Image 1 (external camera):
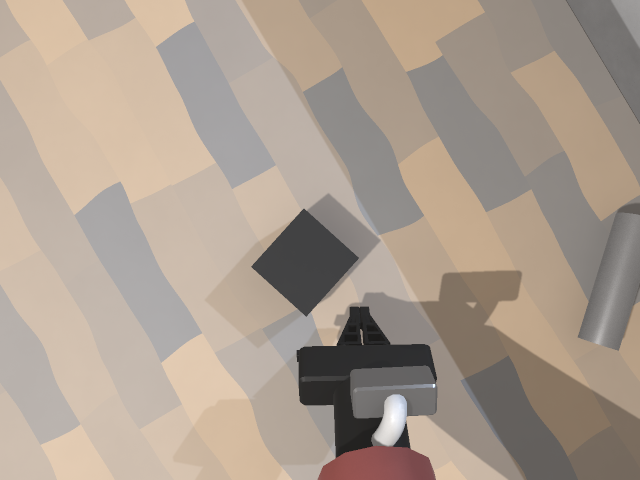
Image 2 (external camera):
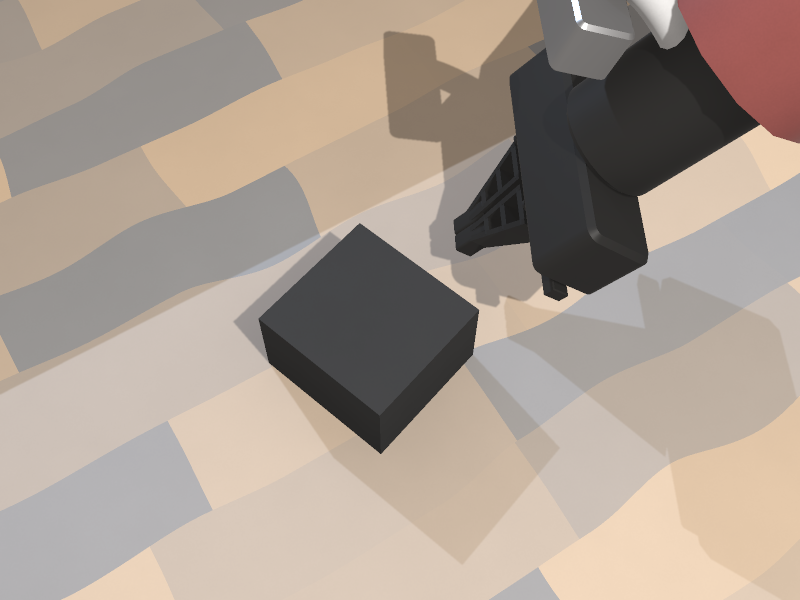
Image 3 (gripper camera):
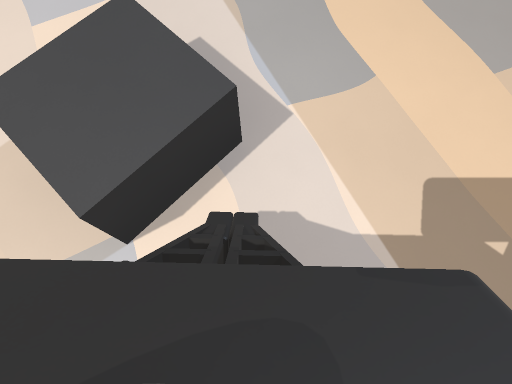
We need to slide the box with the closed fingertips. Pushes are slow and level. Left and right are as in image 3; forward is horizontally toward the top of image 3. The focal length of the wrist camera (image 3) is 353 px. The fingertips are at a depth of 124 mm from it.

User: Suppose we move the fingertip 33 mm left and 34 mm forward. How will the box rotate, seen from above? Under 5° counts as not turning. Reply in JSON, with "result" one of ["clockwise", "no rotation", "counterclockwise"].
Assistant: {"result": "no rotation"}

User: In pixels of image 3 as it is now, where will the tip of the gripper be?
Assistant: (148, 139)
